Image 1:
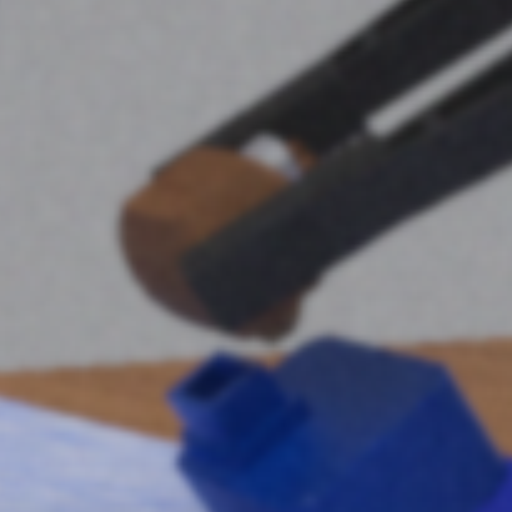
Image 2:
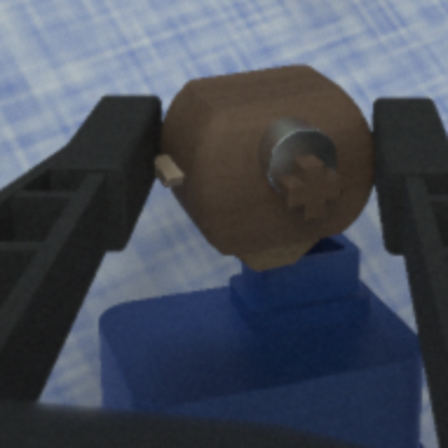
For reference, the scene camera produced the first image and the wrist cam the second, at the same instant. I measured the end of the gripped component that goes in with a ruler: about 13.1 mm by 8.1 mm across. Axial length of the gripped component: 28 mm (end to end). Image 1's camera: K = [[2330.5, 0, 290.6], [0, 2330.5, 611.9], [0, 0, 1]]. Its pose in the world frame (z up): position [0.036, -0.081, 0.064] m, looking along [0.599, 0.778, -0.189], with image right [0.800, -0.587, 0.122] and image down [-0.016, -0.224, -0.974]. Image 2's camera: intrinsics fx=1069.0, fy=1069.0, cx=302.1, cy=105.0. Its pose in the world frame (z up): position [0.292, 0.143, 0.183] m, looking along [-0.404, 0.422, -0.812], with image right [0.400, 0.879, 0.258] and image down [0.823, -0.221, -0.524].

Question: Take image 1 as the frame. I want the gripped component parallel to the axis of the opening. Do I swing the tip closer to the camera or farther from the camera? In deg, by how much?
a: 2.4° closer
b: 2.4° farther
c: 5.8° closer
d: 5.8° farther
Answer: a
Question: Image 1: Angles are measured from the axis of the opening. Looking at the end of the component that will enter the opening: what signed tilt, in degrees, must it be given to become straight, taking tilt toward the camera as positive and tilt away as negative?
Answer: 2.4°
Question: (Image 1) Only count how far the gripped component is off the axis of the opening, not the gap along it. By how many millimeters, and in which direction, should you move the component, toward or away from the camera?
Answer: 5 mm away from the camera
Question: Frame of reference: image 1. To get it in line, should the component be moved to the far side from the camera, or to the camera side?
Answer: To the far side from the camera, 5 mm.
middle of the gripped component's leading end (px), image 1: (275, 335)
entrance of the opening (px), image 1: (213, 379)
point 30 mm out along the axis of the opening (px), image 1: (104, 222)
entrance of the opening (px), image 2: (300, 244)
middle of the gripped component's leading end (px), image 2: (270, 261)
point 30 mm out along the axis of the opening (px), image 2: (302, 64)
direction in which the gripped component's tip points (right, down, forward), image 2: [0.03, 0.95, 0.33]
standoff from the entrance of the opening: 2 mm
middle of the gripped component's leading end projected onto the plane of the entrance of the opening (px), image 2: (270, 275)
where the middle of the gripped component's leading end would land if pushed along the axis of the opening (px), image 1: (283, 347)
